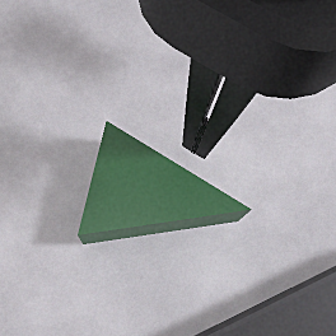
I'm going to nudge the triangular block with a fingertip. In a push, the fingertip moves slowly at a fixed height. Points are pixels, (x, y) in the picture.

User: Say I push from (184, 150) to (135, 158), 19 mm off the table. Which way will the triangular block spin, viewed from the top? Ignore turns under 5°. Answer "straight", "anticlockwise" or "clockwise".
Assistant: anticlockwise
